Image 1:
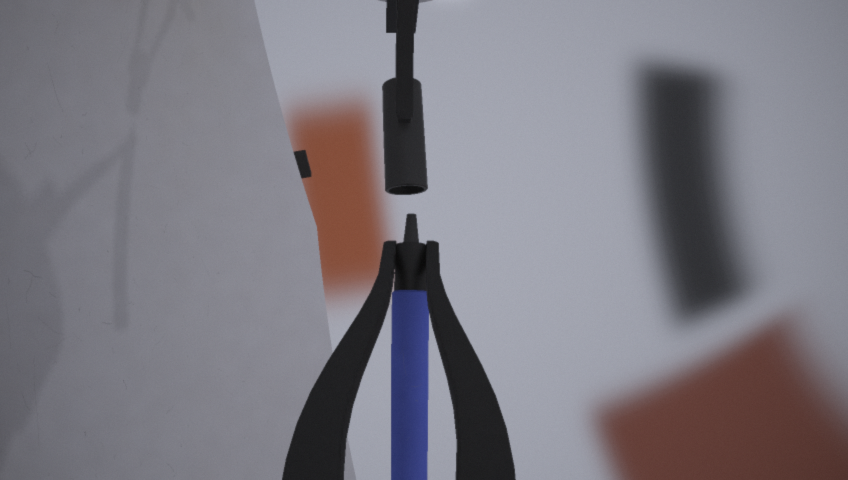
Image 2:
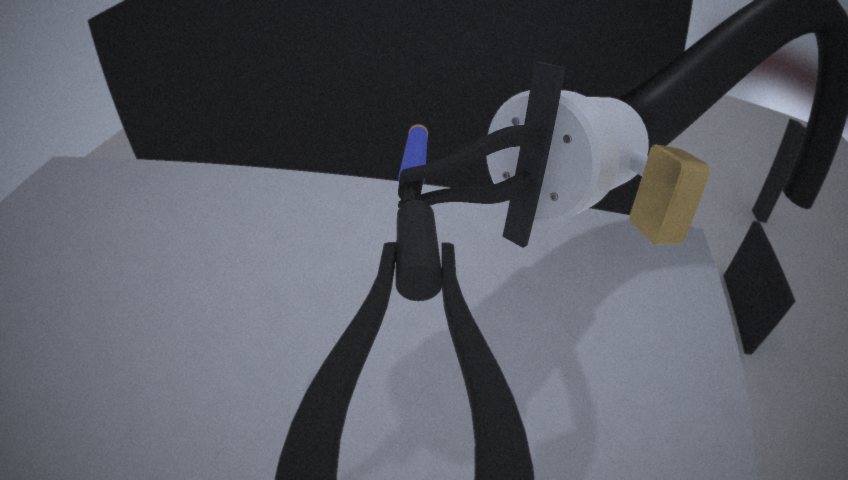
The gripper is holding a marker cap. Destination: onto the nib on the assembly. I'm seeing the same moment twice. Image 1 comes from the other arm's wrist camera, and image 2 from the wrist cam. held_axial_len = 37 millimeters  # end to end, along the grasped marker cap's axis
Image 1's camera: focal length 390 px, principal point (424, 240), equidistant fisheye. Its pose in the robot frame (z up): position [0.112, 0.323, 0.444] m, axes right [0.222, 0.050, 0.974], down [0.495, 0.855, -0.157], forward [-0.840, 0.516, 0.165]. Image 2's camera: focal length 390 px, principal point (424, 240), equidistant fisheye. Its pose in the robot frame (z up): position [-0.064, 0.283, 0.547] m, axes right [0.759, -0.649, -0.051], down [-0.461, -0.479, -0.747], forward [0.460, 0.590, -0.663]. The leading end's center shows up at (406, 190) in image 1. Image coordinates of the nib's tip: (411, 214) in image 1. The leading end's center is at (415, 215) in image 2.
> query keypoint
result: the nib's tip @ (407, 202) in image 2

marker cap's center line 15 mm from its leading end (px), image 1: (404, 145)
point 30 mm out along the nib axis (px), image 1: (413, 129)
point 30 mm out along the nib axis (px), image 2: (401, 244)
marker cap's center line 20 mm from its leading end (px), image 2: (417, 248)
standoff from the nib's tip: 7.0 mm
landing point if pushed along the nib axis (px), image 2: (416, 207)
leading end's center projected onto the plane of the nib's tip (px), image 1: (406, 211)

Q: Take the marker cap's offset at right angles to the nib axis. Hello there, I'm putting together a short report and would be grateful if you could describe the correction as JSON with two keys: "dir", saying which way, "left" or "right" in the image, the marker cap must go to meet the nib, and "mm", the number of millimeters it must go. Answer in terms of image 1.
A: {"dir": "right", "mm": 1.7}

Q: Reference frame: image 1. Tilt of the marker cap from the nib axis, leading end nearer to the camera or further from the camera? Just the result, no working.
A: further

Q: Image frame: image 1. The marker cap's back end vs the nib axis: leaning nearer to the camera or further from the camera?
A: nearer

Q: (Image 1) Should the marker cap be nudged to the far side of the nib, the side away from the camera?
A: Yes

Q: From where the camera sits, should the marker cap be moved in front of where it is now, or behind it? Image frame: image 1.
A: behind

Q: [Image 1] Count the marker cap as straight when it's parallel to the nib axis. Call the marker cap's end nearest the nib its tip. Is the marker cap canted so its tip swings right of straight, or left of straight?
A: Right

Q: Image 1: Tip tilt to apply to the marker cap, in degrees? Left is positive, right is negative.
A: +4°

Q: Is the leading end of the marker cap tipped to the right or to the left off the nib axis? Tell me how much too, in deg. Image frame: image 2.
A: 5° left

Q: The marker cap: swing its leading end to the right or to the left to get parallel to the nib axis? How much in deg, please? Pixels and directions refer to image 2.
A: 5° right
